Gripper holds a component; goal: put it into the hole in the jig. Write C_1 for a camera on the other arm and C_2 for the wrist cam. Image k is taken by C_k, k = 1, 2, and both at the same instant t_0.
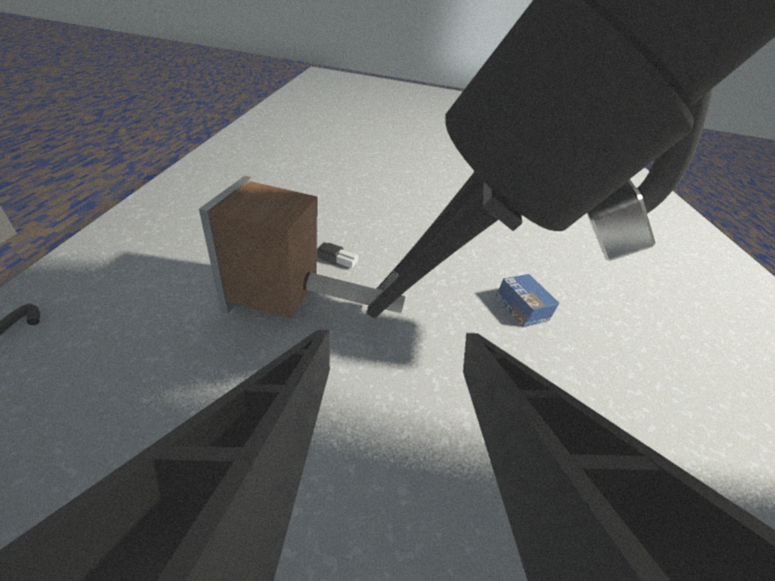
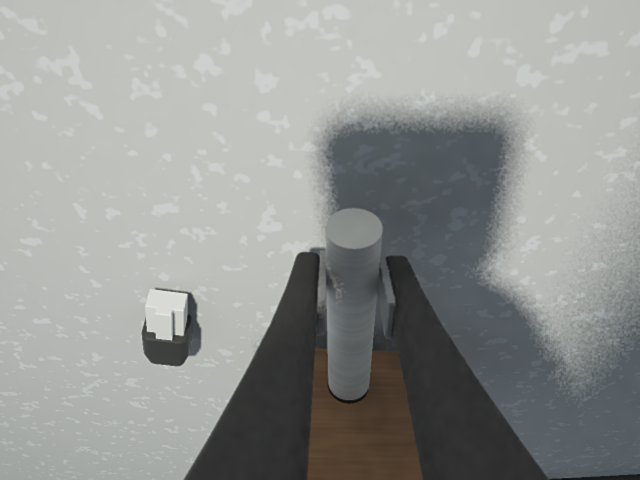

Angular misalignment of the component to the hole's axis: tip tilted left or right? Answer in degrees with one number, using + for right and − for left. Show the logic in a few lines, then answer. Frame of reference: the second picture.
Tip at (348, 381)
50 mm back along its center line: (352, 279)
If it were straight, that would be at (360, 286)
The difference has a component of 9.7 px left
At about 4.07 px/mm, that's 9.7 / 4.07 = 2.4 mm
Its tail end leans asin(2.4 / 50) = 3° that way, so its tip points right
Answer: 3

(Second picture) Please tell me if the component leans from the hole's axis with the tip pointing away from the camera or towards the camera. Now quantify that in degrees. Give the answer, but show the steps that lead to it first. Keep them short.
Tip at (348, 381)
50 mm back along its center line: (352, 279)
If it were straight, that would be at (360, 286)
The difference has a component of 5.7 px away from the camera
At about 3.24 px/mm, that's 5.7 / 3.24 = 1.8 mm
Its tail end leans asin(1.8 / 50) = 2° that way, so its tip points towards the camera
Answer: towards, 2°
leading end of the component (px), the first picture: (309, 281)
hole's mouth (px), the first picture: (306, 280)
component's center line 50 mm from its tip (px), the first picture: (378, 298)
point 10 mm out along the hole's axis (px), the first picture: (320, 284)
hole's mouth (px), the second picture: (348, 383)
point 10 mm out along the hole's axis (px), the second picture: (350, 368)
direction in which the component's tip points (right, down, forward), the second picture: [0.02, 0.69, 0.72]
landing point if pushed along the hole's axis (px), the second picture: (348, 384)
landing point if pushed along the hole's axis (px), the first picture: (306, 280)

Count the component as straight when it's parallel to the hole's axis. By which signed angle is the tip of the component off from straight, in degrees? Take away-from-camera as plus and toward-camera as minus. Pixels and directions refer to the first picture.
-3°

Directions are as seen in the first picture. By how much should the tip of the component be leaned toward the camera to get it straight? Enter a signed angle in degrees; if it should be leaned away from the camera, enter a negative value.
-3°
